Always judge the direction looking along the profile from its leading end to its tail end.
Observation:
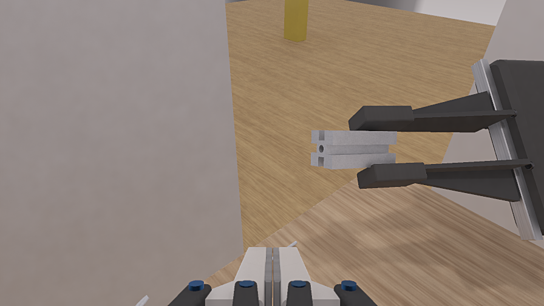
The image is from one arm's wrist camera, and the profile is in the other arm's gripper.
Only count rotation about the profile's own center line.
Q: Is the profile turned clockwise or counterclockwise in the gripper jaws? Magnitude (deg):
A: Clockwise, 21 deg

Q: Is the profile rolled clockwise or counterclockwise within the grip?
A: Clockwise
